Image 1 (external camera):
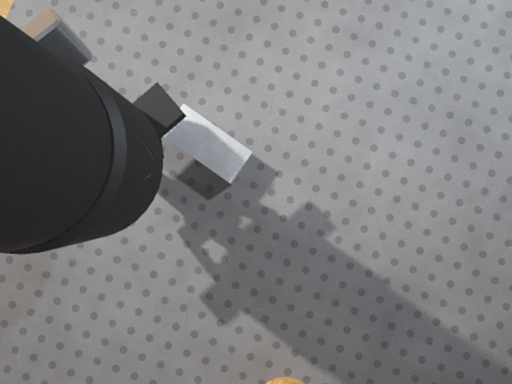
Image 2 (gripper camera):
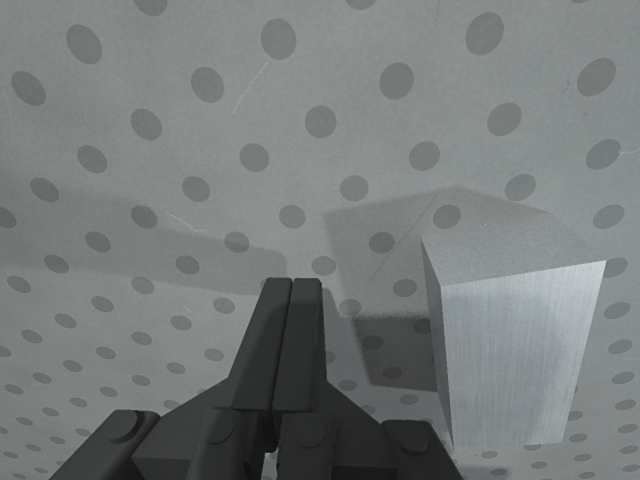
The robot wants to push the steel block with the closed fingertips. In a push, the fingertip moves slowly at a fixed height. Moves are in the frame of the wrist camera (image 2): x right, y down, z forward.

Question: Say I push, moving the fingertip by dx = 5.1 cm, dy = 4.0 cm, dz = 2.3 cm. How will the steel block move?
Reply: It slides, and turns counterclockwise by about 20° (seen from above).
